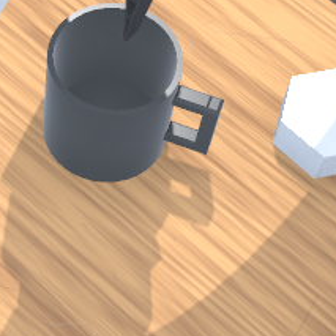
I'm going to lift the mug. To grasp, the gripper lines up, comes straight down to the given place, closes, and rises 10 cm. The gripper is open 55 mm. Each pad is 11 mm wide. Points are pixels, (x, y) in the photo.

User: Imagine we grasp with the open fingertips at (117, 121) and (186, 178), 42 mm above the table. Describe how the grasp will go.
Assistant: It's held firmly, and lifts cleanly.
